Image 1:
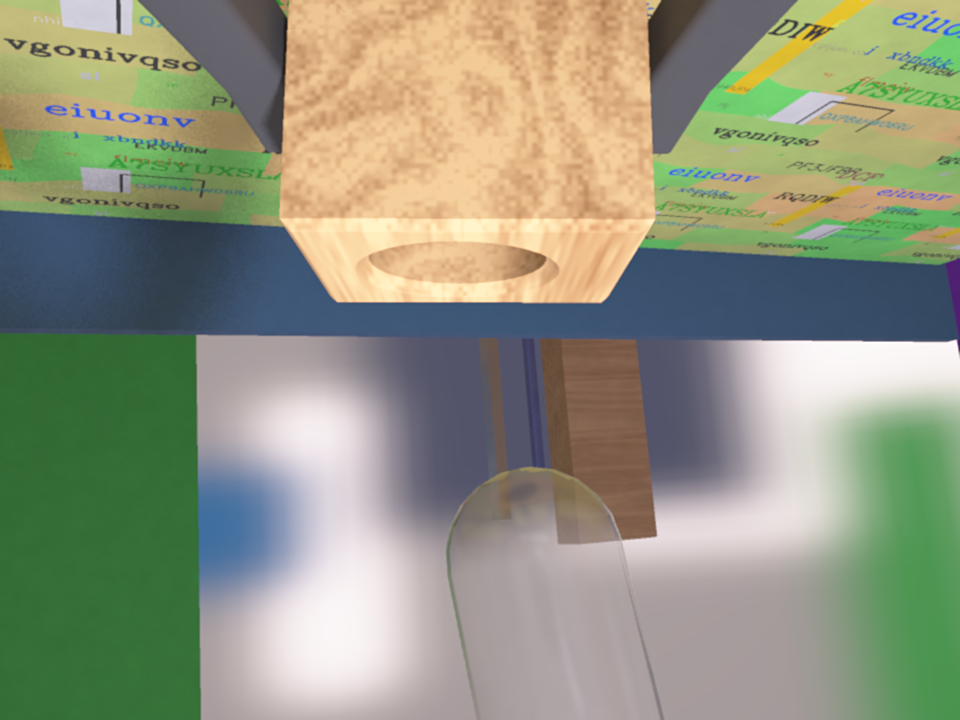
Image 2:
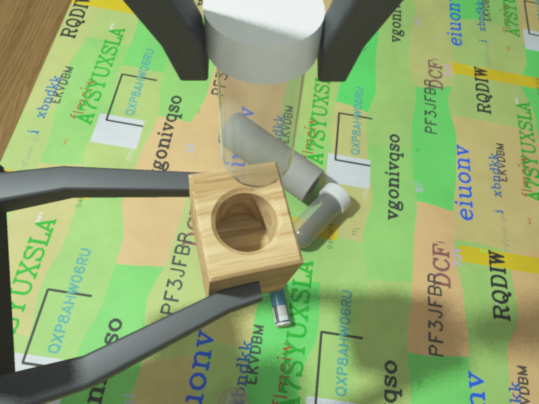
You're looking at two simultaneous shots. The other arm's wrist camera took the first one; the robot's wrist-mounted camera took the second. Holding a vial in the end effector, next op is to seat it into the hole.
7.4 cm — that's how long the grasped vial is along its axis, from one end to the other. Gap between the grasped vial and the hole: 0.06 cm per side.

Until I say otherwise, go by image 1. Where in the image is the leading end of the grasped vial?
(514, 470)
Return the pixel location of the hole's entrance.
(457, 272)
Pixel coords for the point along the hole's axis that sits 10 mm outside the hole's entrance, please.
(457, 335)
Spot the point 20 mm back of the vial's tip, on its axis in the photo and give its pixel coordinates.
(544, 603)
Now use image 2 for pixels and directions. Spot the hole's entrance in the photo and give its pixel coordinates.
(247, 220)
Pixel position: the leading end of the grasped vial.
(256, 172)
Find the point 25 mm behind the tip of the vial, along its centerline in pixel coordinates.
(258, 129)
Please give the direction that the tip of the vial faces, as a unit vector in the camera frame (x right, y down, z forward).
[-0.06, 0.55, 0.83]
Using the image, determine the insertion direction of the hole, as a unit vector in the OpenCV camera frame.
[-0.14, 0.37, 0.92]
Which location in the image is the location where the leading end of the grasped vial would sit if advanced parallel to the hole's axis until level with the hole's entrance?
(249, 200)
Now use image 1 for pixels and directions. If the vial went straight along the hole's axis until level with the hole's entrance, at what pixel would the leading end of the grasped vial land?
(513, 277)
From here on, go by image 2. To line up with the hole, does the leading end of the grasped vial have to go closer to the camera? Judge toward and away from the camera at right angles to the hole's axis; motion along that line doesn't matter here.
Yes
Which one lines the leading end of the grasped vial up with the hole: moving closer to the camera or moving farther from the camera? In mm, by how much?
9.1 mm closer
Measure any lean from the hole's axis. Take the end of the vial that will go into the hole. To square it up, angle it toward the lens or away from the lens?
Away from the lens
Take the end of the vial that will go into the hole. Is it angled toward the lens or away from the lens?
Toward the lens
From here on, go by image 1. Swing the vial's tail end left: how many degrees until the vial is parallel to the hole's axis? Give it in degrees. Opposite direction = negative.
12
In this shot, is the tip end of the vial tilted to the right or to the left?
It's tilted to the left.
